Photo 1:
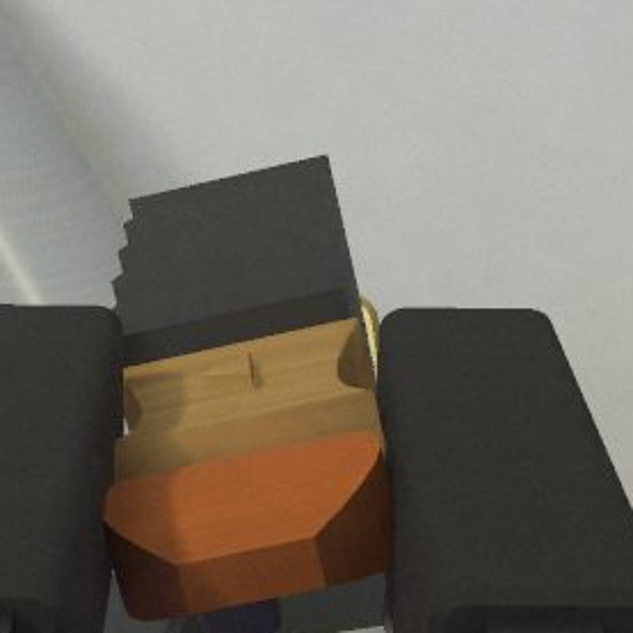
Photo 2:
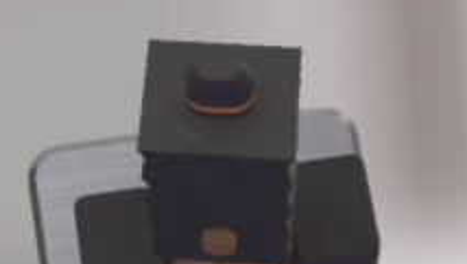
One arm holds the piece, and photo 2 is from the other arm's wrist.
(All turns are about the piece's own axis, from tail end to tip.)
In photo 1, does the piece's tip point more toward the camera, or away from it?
away

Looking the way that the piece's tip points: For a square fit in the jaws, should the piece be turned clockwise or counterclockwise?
clockwise

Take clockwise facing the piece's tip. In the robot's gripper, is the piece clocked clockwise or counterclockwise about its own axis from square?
clockwise
